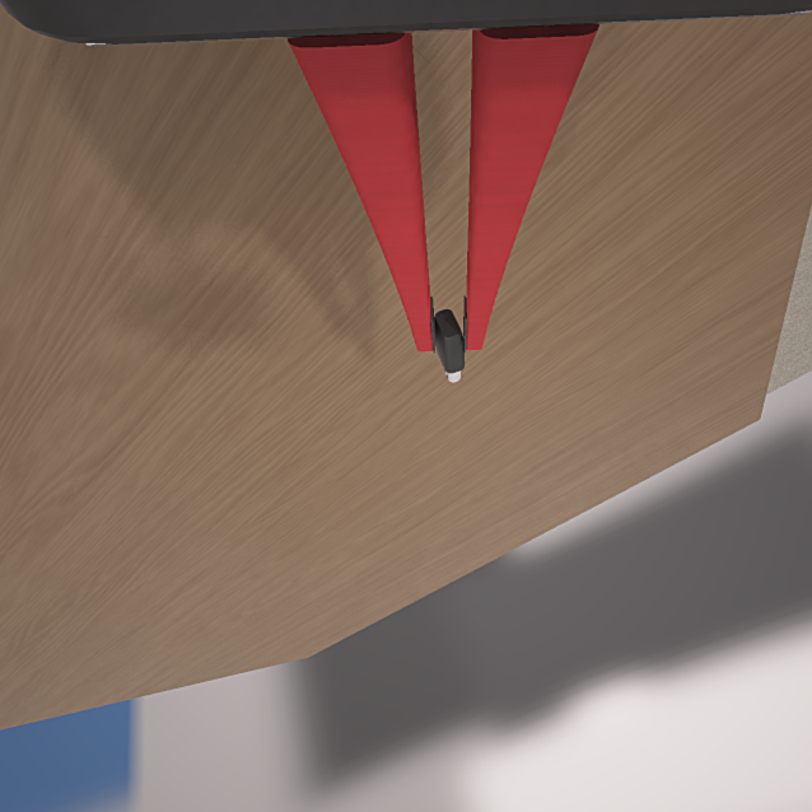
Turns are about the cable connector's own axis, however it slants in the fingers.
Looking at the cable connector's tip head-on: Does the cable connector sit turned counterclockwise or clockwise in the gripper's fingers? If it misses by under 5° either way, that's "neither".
clockwise
